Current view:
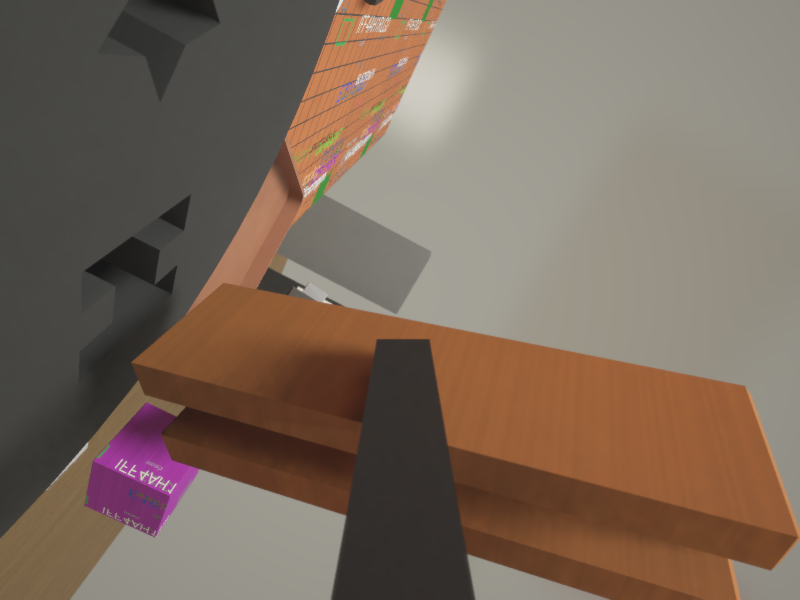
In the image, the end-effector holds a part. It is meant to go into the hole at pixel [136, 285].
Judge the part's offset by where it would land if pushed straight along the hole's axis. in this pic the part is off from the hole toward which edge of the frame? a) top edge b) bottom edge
b
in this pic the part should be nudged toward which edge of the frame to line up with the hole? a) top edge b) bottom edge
a
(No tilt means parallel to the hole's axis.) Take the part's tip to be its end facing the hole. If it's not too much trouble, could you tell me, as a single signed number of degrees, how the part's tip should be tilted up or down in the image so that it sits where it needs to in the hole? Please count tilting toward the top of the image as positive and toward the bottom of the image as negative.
+10°
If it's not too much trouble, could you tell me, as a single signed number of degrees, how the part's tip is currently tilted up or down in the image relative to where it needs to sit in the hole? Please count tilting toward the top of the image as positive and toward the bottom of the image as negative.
-10°
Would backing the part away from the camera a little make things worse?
Yes
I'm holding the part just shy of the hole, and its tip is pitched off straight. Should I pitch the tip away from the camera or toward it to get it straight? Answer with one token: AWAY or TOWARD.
TOWARD
